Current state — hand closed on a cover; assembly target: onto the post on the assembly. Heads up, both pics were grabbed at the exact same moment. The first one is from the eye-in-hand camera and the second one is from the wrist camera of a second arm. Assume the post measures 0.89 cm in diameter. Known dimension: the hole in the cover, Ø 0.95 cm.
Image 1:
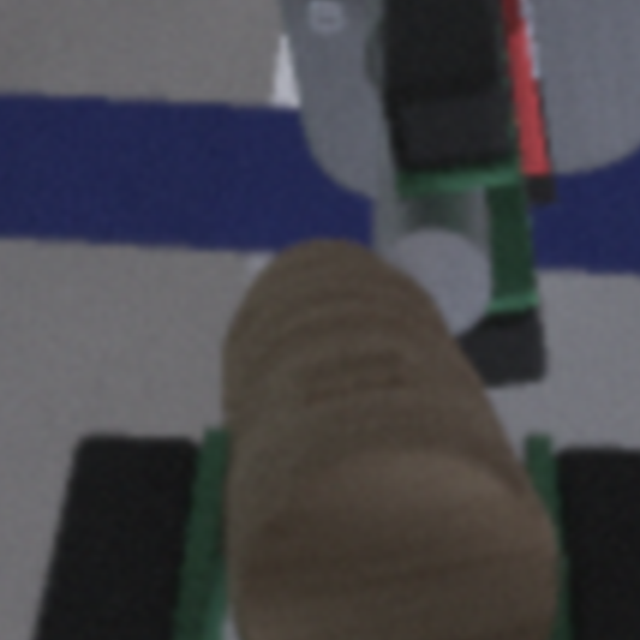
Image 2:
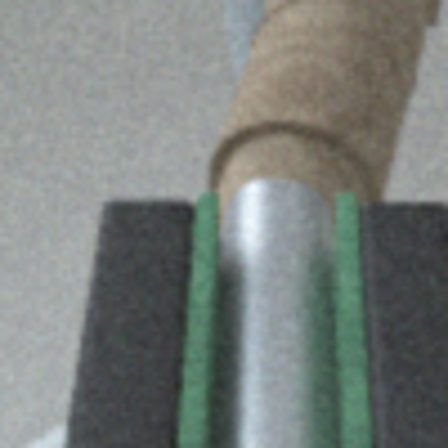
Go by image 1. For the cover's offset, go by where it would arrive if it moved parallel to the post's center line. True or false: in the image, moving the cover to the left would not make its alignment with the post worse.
False
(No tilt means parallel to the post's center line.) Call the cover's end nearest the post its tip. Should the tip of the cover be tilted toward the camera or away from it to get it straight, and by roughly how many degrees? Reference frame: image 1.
Toward the camera, 12.7°
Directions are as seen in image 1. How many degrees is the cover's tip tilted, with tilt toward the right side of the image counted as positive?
-4.9°
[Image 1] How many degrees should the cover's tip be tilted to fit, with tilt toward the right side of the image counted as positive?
4.9°
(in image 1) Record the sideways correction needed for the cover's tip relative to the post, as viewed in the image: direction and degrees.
Right, 4.9°
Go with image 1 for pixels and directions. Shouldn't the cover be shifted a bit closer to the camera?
Yes
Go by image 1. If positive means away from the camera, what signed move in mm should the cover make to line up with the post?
-2.7 mm
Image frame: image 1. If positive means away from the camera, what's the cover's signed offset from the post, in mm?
+2.7 mm
